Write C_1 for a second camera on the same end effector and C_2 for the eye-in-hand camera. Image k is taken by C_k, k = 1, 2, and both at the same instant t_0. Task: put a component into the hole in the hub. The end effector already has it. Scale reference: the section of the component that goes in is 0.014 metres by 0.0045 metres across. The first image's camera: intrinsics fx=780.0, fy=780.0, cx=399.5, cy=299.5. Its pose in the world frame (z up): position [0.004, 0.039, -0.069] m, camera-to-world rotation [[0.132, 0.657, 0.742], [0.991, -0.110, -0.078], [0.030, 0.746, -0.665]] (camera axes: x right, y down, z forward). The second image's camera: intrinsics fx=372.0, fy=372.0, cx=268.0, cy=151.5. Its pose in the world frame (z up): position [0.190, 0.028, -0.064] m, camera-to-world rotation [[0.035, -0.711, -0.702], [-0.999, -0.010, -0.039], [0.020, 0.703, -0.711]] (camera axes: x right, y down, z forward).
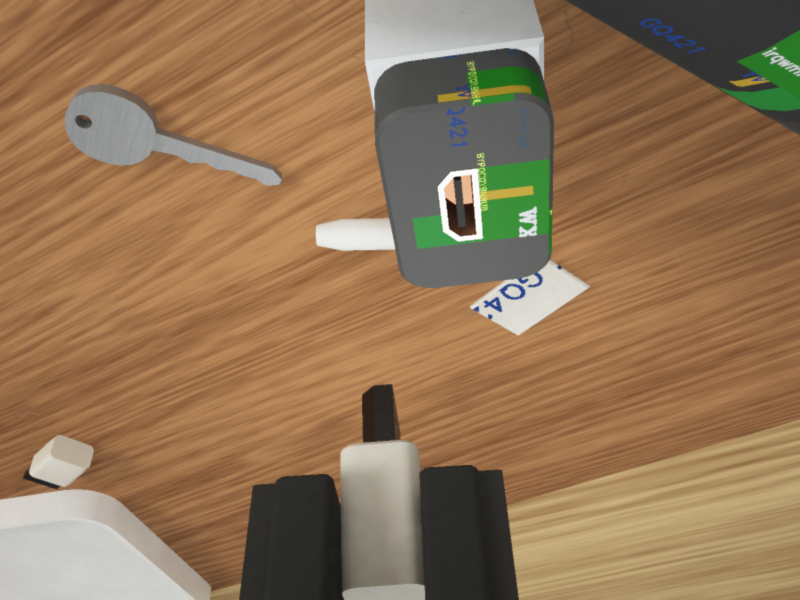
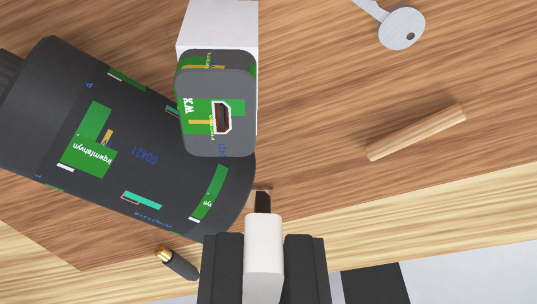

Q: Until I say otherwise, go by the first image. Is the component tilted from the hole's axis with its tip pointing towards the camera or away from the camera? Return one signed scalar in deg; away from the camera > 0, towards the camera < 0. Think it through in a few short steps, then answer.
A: If it were straight, the component would be seen about 56° from end-on
It's seen about 61° from end-on
Its rear end leans 61 - 56 = 5° away from the camera, so its tip points towards the camera
Answer: -5

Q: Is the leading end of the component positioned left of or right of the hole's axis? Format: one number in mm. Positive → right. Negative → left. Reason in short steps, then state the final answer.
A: Tip at (381, 408), hole at (460, 207)
Gap along the axis ≈ 41.6 mm
Pushed straight in, it lands at (377, 215)
Its miss has a component of 82.9 px left
Scale that way ≈ 5.56 px/mm
Offset = 82.9 / 5.56 = 14.9 mm
Answer: -14.9

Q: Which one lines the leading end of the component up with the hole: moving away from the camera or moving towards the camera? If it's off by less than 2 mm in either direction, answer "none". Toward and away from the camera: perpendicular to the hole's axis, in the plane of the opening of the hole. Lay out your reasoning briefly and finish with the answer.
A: The first image: tip at (381, 408), hole at (460, 207)
The second image: tip at (261, 206), hole at (222, 118)
Let g be the gap along the axis, d the offset away from the first image's camera, and s the offset to the right in the first image
s ≈ -14.9 mm
In the first image it looks 27.3 mm out along the axis: 0.67 g + 0.74 d + 0.06 s = 27.3
In the second image it looks 25.4 mm out along the axis: 0.64 g - 0.77 d + 0.06 s = 25.4
Solving: g = 41.6 mm, d = 0.4 mm
Answer: none

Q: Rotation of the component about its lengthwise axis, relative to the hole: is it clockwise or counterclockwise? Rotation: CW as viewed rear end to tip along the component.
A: Clockwise
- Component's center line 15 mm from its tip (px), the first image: (384, 507)
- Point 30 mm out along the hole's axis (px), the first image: (476, 337)
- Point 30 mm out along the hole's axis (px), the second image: (215, 176)
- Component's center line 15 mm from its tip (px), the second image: (261, 247)
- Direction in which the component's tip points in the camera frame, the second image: [-0.01, -0.64, 0.77]
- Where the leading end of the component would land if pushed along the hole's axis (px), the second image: (260, 119)

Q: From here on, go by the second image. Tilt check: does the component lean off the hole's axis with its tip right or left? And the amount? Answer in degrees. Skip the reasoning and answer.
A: 1° right

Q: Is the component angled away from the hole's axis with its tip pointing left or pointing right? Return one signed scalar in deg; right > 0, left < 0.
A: 1
